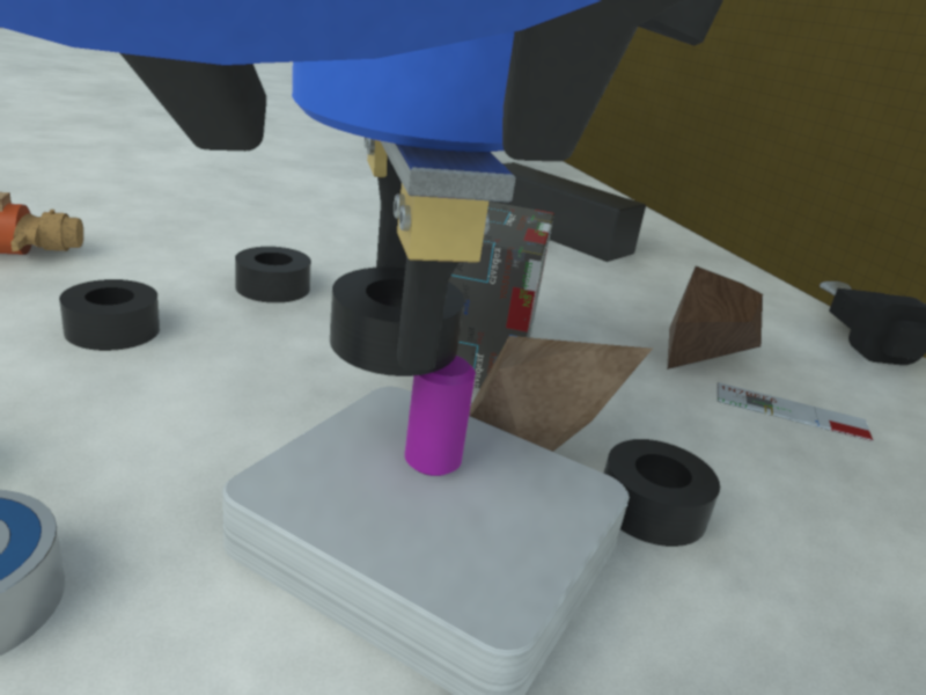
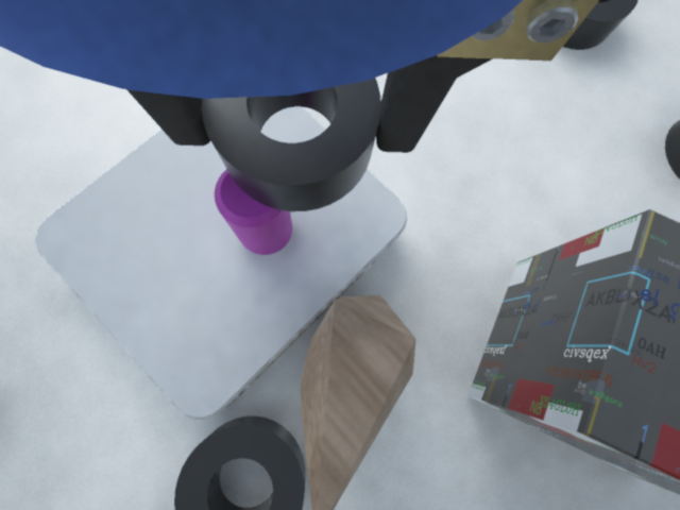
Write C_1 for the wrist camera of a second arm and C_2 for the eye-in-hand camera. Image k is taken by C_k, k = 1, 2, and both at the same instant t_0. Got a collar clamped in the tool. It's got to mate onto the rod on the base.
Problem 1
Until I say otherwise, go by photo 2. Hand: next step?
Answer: Move the collar 14.7 mm to the left and 10.6 mm toward the viewer. Then guide it straight on.
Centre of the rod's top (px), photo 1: (445, 364)
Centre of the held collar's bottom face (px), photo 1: (394, 343)
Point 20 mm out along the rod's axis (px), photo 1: (454, 302)
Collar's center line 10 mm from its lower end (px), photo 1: (397, 314)
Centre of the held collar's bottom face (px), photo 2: (297, 140)
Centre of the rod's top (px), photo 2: (249, 190)
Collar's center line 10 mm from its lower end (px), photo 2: (294, 119)
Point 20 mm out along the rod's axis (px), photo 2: (234, 153)
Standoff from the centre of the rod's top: 0.8 mm
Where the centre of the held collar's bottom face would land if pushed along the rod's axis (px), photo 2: (297, 142)
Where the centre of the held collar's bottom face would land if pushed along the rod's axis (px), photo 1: (393, 346)
